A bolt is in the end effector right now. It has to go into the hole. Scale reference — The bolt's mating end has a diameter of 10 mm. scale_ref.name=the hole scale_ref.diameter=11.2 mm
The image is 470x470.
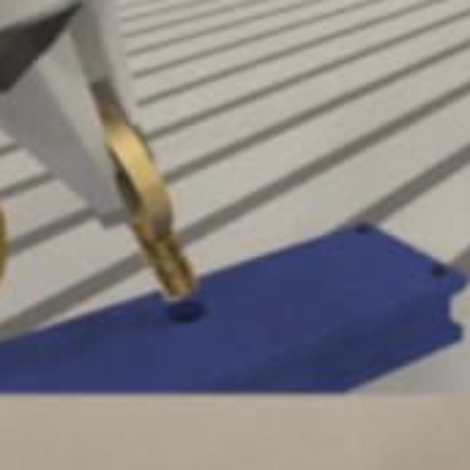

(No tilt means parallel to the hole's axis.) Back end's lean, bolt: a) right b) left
b
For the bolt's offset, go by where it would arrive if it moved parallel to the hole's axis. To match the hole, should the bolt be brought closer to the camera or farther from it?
Farther
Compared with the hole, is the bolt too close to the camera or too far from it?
Too close
